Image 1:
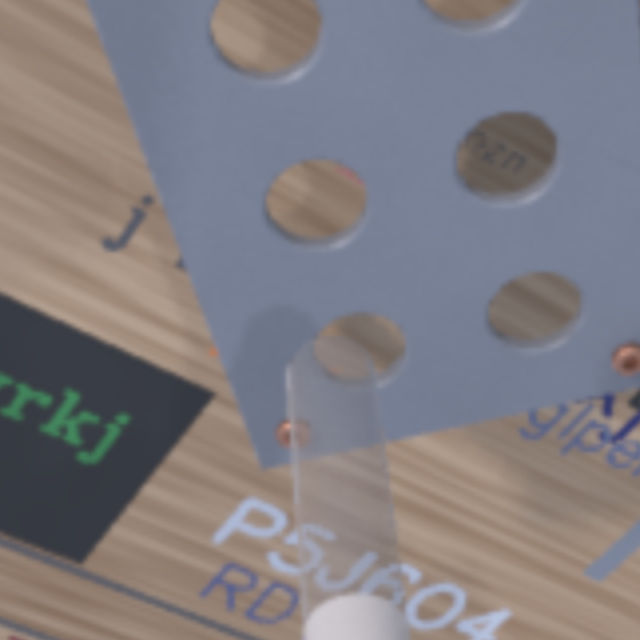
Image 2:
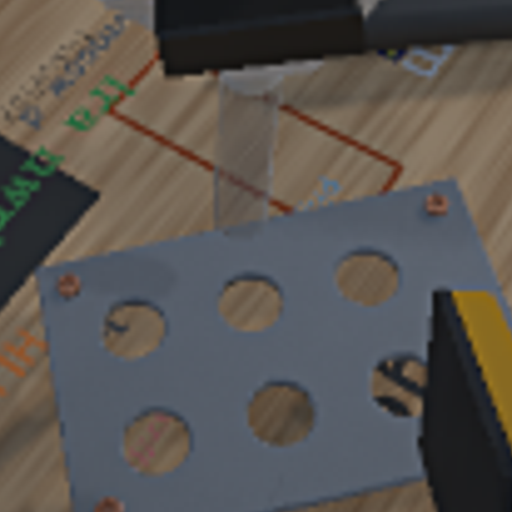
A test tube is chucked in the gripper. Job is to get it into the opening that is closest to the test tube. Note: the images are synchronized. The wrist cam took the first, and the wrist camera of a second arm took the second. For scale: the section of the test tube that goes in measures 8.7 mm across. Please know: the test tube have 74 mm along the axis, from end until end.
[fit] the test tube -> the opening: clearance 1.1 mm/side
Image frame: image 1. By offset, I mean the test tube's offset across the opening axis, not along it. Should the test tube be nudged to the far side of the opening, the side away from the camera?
No
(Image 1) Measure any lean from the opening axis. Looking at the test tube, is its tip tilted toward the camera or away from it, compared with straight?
away
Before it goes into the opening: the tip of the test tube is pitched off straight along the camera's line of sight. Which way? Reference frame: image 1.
Away from the lens
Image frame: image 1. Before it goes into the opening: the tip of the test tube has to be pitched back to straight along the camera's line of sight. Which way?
Toward the lens
